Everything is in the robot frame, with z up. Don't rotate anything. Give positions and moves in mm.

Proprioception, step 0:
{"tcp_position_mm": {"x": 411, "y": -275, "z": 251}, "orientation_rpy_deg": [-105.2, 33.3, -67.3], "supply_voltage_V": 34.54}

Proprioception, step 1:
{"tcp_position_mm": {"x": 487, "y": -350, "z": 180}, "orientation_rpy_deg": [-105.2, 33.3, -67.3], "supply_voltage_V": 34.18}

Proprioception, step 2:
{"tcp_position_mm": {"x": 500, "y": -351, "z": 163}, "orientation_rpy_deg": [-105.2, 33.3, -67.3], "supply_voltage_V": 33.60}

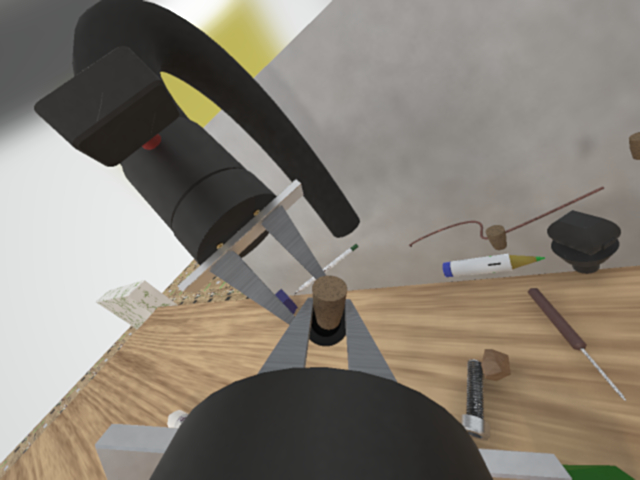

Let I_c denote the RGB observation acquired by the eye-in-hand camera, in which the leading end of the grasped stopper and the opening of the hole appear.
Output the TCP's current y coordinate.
-351

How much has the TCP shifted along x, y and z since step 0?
{"x": 89, "y": -76, "z": -88}
